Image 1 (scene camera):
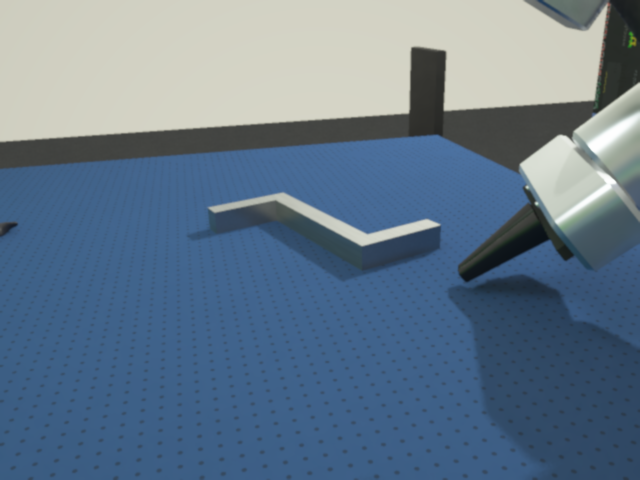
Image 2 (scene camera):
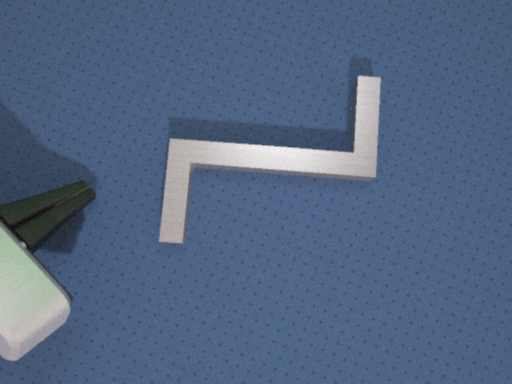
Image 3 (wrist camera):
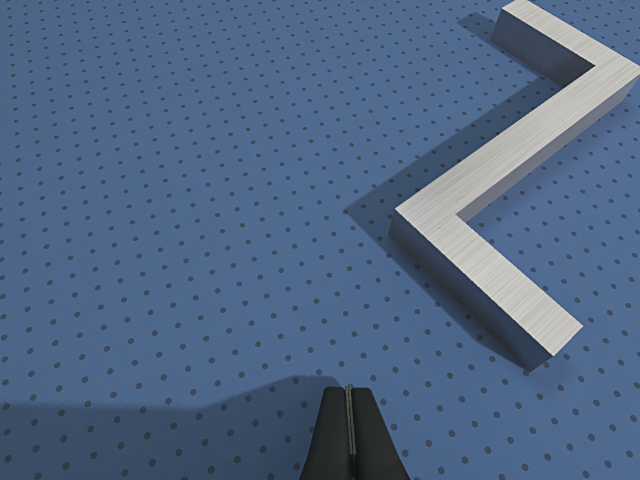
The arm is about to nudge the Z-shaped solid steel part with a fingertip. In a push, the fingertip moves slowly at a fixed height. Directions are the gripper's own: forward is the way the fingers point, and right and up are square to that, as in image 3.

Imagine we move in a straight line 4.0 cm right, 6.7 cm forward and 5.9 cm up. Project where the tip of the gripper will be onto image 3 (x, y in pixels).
(440, 182)

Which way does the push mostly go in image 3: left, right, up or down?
up

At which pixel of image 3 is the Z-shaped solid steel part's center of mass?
(524, 147)

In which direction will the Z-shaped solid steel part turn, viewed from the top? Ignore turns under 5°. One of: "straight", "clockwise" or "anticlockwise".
clockwise

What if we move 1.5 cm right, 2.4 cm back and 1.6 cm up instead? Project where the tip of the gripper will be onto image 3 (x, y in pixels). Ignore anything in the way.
(408, 403)

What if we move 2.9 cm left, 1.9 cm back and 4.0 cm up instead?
(247, 311)

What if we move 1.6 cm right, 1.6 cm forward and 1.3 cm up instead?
(392, 338)

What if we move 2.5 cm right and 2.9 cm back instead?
(444, 467)
